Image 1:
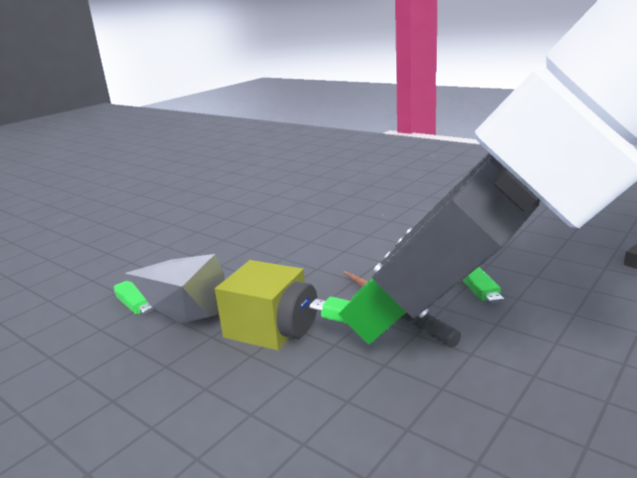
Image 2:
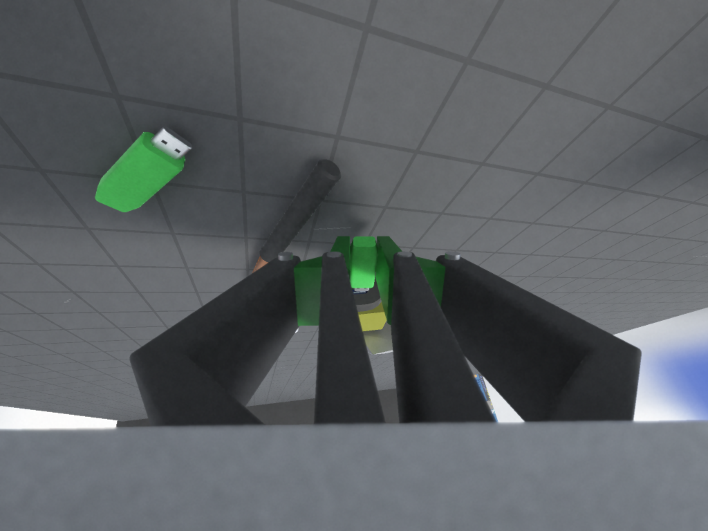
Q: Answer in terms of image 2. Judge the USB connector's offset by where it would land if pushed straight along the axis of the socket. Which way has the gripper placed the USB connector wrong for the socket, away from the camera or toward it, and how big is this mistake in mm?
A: Toward the camera, 0.8 mm.
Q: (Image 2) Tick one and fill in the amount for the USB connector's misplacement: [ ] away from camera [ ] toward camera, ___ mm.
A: Toward camera, 0.8 mm
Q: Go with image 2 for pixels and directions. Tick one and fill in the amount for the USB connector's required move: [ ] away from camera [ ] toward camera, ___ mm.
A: Away from camera, 0.8 mm
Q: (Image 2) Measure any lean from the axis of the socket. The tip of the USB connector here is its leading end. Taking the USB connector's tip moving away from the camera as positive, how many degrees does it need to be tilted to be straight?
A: 4°
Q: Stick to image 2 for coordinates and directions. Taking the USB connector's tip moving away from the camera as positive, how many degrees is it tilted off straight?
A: -4°
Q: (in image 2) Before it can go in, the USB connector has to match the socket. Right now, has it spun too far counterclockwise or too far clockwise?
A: clockwise
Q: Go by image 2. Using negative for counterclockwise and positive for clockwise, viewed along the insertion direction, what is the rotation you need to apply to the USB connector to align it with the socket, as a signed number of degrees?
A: -7°
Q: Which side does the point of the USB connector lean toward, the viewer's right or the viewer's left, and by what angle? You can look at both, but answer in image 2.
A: The viewer's right, 4°
